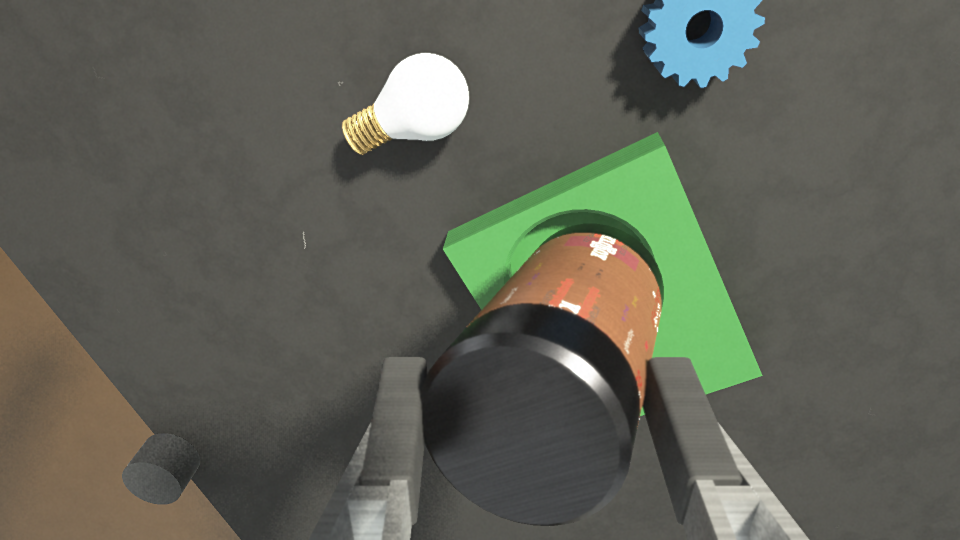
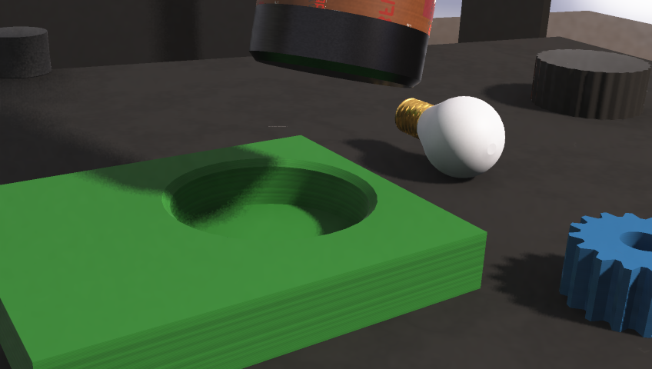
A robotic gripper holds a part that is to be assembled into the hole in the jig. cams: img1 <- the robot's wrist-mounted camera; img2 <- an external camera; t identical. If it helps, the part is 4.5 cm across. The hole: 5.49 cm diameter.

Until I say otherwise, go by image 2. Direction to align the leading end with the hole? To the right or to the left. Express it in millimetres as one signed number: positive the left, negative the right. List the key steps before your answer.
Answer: Leading end at [333, 74], hole at [270, 193]
Gap along the axis ≈ 34.2 mm
Pushed straight in, it lands at [329, 196]
Its miss has a component of 58.5 px to the right
Scale that way ≈ 3.63 px/mm
Offset = 58.5 / 3.63 = 16.1 mm
So: 16.1
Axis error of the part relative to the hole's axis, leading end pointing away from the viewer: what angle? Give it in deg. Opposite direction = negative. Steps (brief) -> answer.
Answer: Leading end at [333, 74]
10 mm back along its center line: [340, 35]
If it were straight, that would be at [335, 35]
The difference has a component of 1.9 px away from the viewer
At about 0.74 px/mm, that's 1.9 / 0.74 = 2.6 mm
Its rear end leans asin(2.6 / 10) = 15° that way, so its leading end points toward the viewer
So: -15
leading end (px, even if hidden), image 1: [593, 288]
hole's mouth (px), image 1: [579, 278]
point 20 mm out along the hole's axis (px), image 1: [581, 306]
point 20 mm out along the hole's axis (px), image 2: [271, 124]
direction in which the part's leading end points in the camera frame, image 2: [-0.17, 0.98, 0.10]
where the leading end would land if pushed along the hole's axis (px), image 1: [587, 242]
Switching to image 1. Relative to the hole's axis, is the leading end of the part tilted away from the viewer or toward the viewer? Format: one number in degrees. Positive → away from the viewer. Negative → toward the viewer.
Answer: 12
